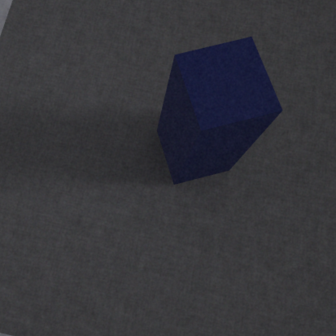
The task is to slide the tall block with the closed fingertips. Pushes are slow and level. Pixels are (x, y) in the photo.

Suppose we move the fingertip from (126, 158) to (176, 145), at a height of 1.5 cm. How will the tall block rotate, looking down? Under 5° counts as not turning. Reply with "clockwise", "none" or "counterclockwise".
none
